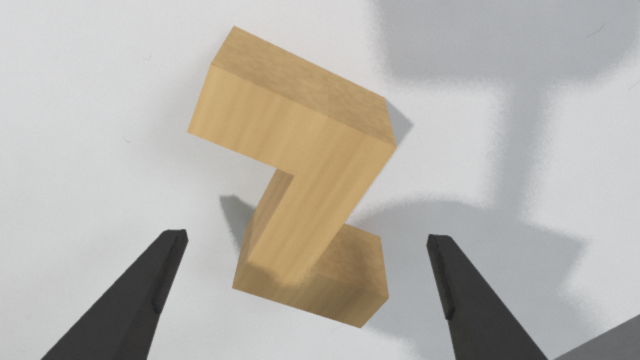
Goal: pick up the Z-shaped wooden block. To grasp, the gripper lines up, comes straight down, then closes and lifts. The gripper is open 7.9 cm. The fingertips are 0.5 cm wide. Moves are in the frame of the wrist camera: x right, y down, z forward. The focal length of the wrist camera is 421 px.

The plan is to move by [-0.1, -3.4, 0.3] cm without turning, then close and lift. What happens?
It's held firmly, and lifts cleanly.
